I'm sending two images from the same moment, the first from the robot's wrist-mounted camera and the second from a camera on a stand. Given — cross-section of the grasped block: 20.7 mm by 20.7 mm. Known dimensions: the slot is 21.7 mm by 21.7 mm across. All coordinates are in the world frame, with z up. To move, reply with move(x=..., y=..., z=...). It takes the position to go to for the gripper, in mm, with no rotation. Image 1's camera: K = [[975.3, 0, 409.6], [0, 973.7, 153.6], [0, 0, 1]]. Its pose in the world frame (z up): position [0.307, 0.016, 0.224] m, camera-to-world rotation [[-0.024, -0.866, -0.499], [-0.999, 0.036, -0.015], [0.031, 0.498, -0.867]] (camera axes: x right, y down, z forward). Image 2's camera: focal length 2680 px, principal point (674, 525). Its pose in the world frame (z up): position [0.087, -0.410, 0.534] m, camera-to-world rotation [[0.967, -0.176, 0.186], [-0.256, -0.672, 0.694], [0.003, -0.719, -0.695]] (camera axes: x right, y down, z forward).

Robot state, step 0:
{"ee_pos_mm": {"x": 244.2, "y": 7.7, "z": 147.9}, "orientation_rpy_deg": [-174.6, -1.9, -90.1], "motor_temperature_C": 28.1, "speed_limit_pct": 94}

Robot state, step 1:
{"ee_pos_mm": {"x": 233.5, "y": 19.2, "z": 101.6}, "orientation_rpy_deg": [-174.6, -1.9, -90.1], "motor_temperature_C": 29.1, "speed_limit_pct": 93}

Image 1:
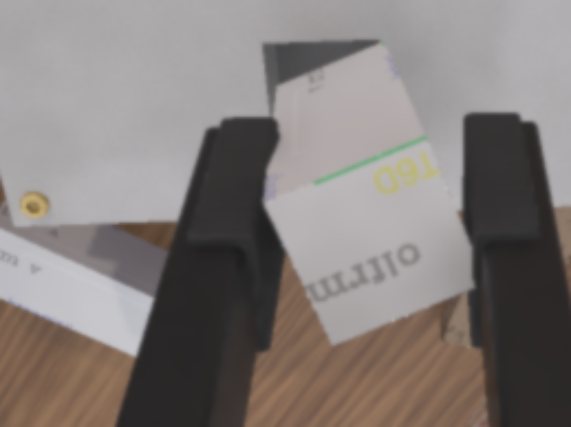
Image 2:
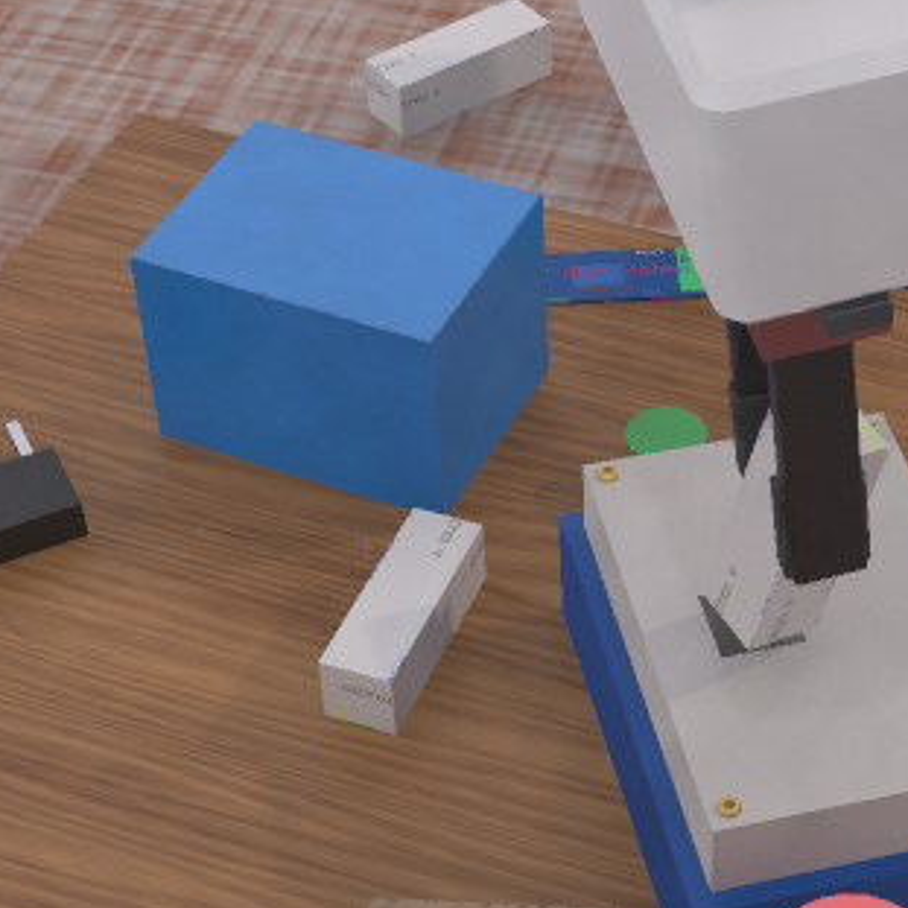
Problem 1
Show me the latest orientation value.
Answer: [-174.6, -1.9, -90.1]

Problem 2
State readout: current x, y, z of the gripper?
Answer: {"x": 233.5, "y": 19.2, "z": 101.6}

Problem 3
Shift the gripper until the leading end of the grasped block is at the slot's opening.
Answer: move(x=233.6, y=24.6, z=92.7)

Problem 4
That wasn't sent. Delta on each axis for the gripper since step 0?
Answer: {"x": -10.7, "y": 11.5, "z": -46.3}
